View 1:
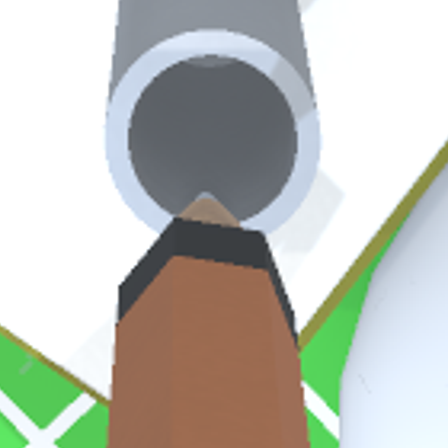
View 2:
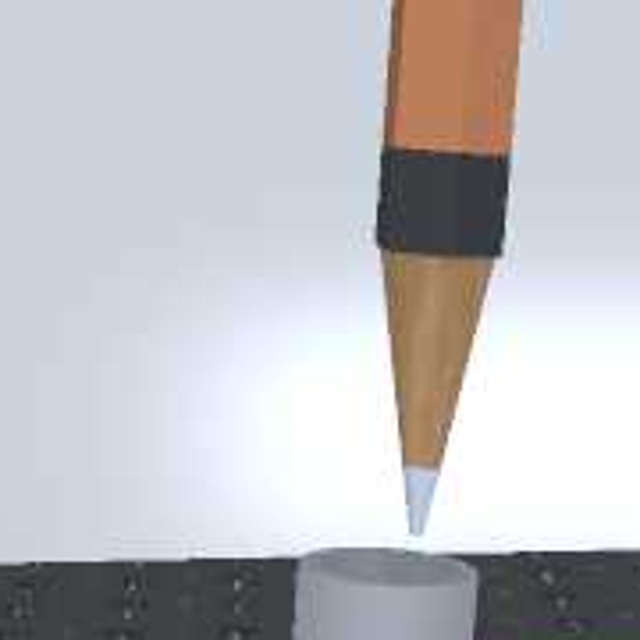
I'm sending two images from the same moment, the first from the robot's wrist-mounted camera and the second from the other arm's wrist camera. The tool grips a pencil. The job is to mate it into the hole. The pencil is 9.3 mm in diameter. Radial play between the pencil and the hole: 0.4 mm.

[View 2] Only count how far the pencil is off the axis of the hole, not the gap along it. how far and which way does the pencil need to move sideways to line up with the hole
1.8 mm left
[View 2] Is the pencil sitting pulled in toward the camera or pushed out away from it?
Pulled in toward the camera, 2.1 mm.
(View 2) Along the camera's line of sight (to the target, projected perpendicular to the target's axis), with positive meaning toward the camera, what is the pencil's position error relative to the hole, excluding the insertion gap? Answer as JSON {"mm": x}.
{"mm": 2.1}
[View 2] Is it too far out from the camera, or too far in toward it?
Too far in toward the camera, 2.1 mm.
